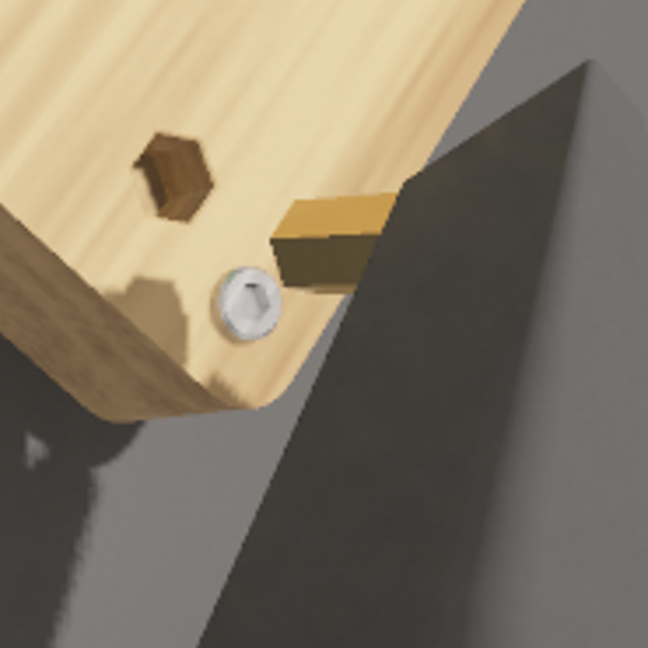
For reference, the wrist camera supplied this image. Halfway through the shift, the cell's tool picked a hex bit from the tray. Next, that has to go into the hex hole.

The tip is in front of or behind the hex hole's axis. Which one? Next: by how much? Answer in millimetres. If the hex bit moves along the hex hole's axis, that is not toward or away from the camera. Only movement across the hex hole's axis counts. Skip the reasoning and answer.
1 mm in front
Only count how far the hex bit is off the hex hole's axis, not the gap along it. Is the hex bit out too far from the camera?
No
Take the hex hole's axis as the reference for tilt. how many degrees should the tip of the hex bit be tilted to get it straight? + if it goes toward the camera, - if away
-5°
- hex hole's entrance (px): [174, 177]
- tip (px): [304, 247]
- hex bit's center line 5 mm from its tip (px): [360, 244]
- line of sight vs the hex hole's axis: 29°
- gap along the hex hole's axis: 15 mm
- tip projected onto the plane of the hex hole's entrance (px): [179, 275]
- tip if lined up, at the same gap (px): [296, 140]
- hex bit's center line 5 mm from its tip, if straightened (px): [352, 237]
